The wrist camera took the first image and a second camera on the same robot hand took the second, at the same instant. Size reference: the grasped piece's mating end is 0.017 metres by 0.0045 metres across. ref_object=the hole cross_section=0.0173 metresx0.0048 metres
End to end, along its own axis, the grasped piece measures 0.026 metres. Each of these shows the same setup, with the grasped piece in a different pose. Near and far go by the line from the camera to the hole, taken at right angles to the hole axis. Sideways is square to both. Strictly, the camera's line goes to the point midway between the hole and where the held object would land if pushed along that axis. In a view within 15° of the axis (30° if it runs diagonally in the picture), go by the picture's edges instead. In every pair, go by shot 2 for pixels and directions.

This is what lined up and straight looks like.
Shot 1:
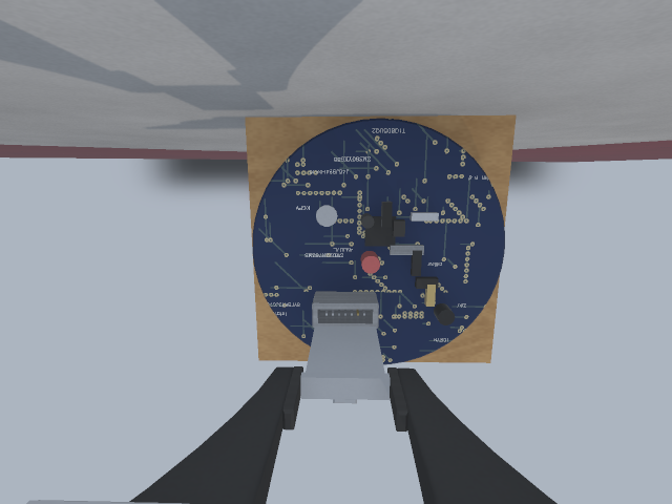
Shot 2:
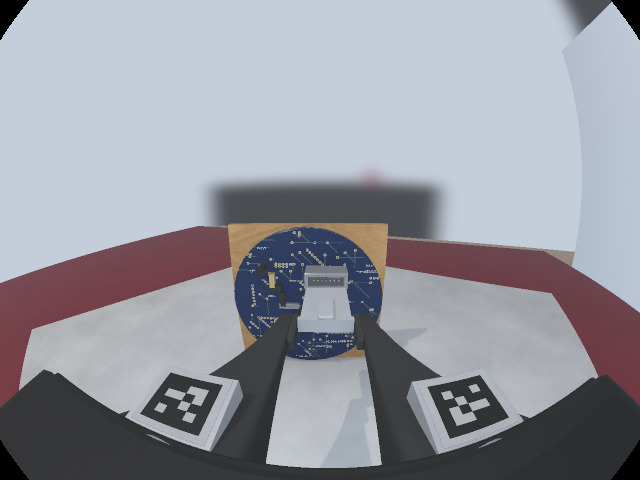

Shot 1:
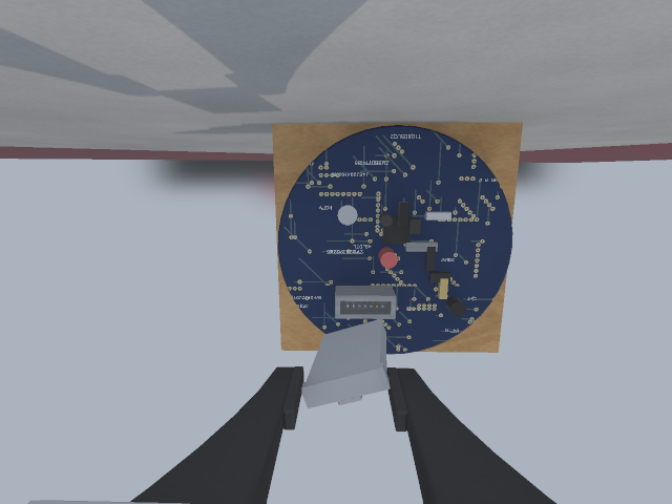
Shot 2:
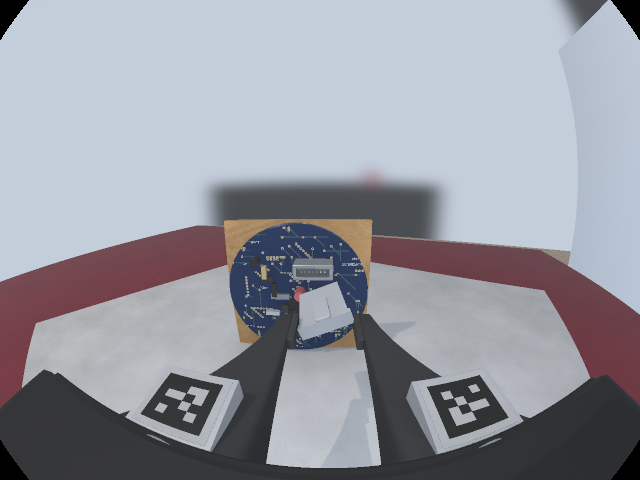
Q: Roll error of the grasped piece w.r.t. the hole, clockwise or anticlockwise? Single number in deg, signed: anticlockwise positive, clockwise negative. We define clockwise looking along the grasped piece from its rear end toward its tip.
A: 20
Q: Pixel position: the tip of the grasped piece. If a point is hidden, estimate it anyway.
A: (319, 292)
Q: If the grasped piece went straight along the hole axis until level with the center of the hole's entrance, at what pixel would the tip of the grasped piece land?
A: (320, 274)

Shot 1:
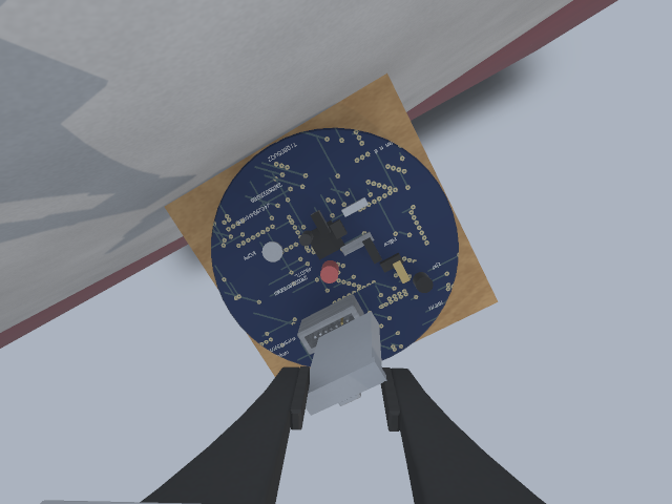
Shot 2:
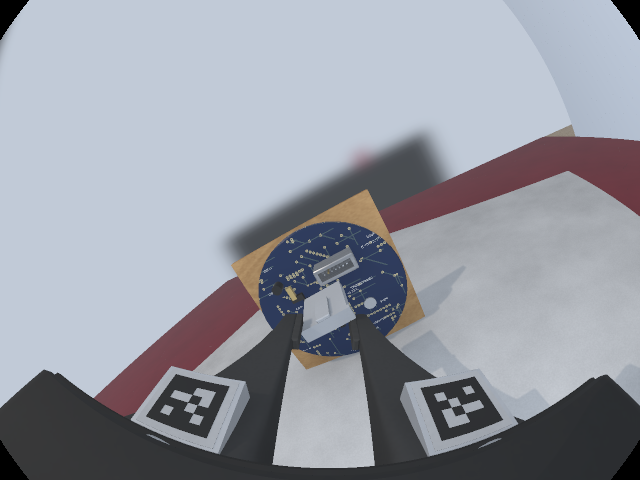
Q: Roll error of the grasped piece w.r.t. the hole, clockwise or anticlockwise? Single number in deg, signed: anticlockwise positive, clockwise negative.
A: 2
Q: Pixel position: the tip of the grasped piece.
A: (323, 294)
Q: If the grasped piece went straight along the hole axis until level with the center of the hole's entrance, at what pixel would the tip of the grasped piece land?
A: (324, 282)

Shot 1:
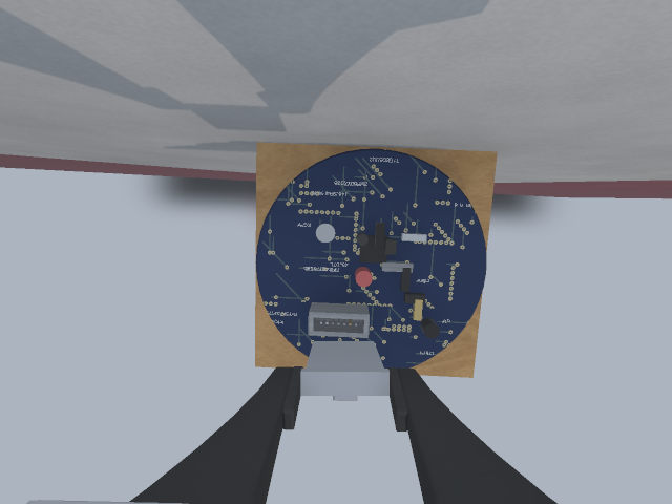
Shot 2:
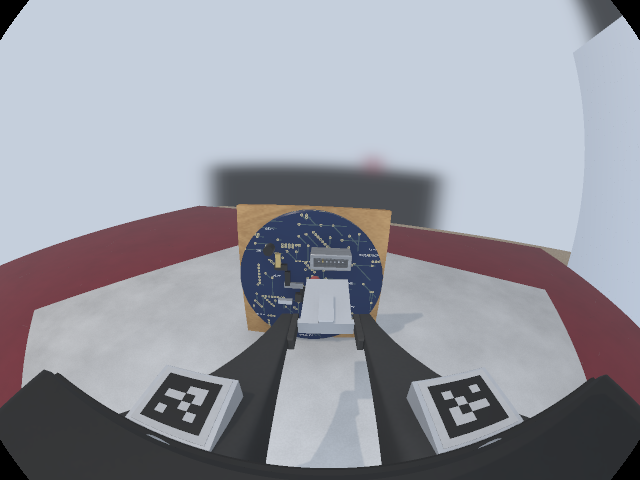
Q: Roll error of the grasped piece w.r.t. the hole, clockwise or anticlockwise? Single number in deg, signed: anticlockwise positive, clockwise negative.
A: 2
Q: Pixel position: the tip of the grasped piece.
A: (327, 283)
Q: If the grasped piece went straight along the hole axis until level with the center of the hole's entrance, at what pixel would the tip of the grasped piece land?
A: (327, 264)

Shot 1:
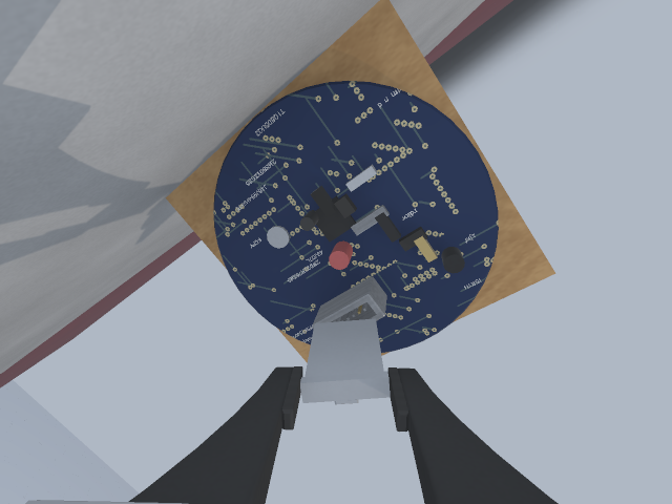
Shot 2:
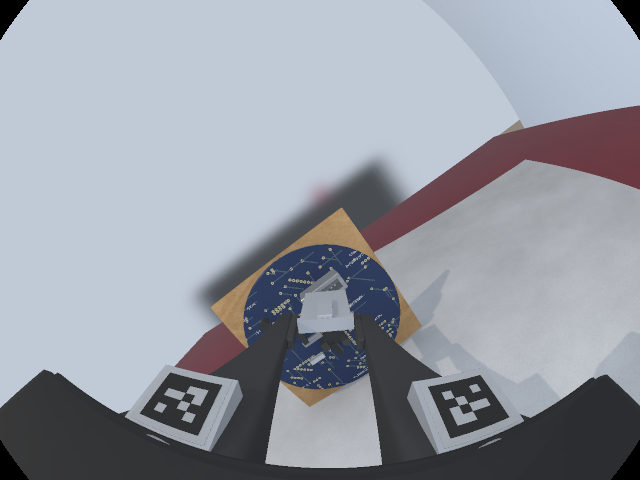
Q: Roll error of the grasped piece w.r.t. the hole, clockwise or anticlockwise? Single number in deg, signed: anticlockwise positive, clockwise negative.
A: -30
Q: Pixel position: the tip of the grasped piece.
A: (325, 295)
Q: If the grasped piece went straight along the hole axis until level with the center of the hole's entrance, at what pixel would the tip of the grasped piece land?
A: (324, 294)

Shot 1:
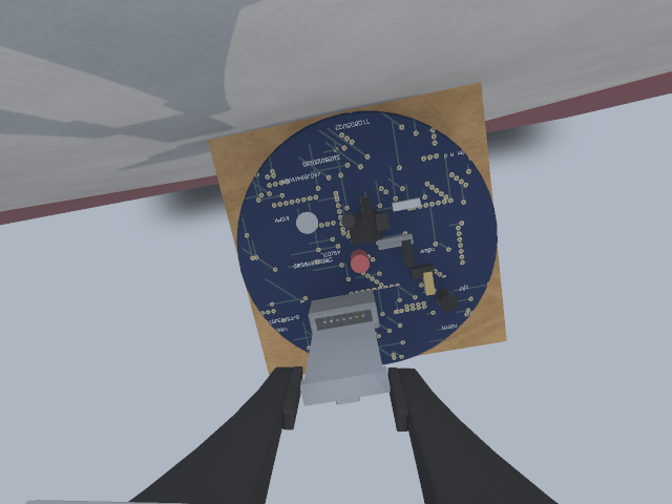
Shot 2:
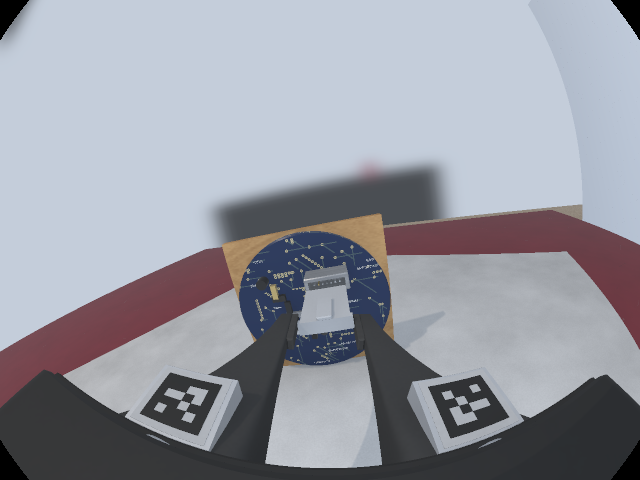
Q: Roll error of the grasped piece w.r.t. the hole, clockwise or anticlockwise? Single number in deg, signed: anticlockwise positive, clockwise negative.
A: 0
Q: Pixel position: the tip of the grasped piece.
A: (326, 292)
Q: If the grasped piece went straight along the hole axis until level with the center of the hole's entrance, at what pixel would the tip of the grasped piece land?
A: (326, 284)
